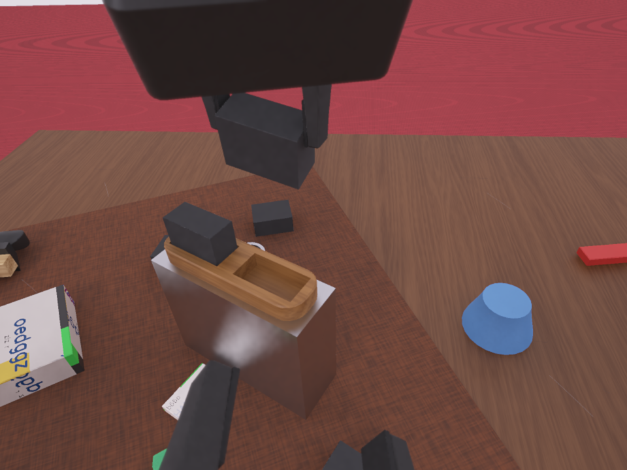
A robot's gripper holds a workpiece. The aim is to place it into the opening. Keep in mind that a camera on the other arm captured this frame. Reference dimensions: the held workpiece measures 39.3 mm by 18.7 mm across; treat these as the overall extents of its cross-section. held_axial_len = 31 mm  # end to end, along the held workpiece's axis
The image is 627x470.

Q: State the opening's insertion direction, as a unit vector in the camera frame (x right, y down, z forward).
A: [0.04, 0.75, 0.65]
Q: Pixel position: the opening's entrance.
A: (271, 276)
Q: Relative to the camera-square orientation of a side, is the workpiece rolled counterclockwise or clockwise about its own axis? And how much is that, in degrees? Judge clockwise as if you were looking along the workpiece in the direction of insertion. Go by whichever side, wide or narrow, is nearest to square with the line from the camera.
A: 32 degrees clockwise
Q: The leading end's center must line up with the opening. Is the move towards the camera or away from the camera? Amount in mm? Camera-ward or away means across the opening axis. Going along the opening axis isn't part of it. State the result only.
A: 10 mm towards
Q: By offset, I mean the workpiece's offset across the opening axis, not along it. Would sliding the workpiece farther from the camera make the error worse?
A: Yes
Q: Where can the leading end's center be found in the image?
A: (270, 163)
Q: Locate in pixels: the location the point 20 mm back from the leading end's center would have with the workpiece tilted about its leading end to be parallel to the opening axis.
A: (265, 126)
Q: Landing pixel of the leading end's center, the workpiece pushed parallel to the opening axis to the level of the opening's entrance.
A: (282, 262)
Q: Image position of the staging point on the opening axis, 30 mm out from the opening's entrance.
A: (265, 236)
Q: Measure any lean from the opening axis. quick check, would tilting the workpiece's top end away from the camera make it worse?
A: no
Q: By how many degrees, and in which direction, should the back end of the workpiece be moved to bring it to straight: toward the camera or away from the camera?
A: 16°, away from the camera
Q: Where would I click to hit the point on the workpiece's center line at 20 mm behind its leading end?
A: (267, 133)
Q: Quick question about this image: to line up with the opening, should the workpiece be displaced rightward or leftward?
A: It should be displaced leftward.
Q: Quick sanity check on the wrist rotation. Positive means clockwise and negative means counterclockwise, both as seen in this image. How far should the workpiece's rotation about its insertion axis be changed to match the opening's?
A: 9°
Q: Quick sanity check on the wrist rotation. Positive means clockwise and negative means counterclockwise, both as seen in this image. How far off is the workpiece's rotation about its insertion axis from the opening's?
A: -9°
